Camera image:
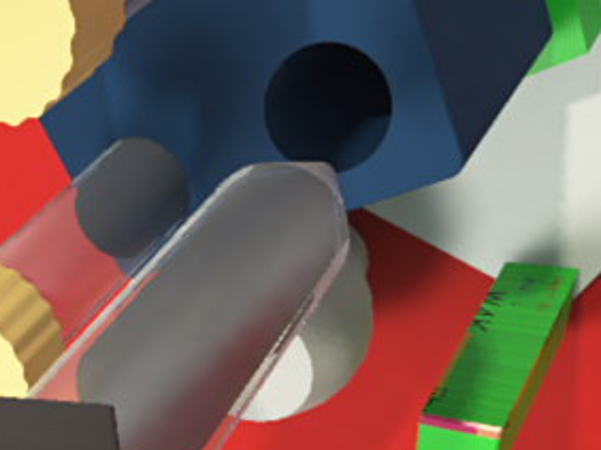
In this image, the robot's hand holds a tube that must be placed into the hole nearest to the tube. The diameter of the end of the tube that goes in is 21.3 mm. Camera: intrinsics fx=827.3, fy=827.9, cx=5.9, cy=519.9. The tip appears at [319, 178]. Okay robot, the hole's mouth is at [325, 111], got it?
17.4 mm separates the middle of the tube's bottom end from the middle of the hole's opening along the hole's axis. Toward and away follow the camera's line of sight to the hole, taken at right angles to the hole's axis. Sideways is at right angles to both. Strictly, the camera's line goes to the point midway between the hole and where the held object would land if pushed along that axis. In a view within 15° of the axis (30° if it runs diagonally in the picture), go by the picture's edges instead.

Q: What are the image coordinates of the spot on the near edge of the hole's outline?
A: [370, 57]
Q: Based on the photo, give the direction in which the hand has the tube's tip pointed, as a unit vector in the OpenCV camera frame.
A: [0.54, -0.65, 0.53]
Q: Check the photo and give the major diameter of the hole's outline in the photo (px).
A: 133
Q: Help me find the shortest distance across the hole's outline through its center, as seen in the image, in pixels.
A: 128
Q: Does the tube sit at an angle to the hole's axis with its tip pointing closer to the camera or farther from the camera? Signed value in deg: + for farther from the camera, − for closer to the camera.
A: 4.4
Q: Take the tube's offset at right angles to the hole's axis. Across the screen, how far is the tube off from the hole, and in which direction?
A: 6.5 mm to the right
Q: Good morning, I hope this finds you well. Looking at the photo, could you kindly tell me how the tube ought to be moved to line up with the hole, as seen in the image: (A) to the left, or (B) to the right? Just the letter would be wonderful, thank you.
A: A
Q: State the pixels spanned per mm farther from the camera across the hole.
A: 6.0
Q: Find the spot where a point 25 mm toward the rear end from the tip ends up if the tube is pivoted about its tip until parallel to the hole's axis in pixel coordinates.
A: [248, 262]
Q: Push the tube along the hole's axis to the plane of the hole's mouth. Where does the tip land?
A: [360, 128]
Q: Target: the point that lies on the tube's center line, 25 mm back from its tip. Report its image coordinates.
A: [258, 255]
